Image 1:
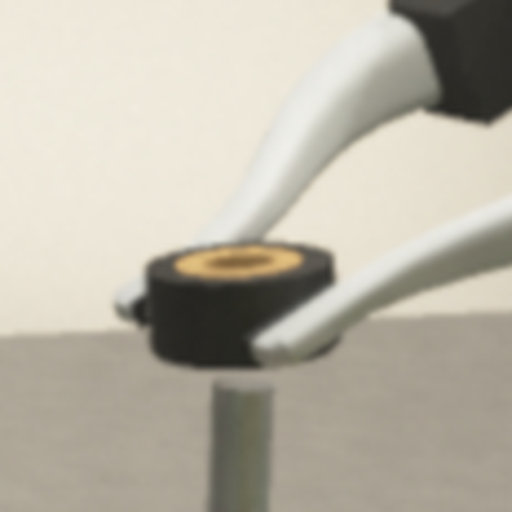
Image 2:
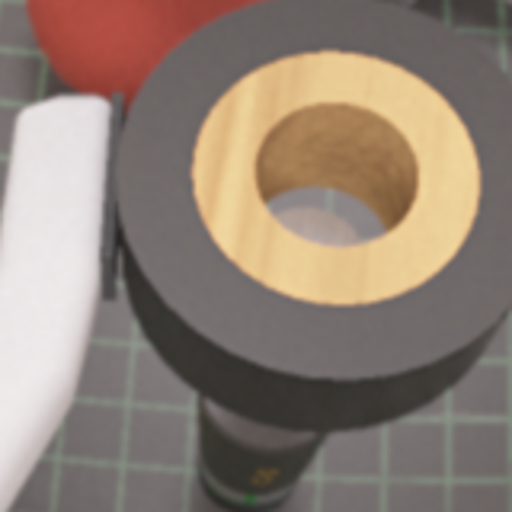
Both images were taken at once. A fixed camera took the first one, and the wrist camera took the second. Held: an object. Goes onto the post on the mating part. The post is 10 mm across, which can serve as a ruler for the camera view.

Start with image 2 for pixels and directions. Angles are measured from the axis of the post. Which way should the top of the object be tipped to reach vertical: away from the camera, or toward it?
toward

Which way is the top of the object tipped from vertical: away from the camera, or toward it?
away

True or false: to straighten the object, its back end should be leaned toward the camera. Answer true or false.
true
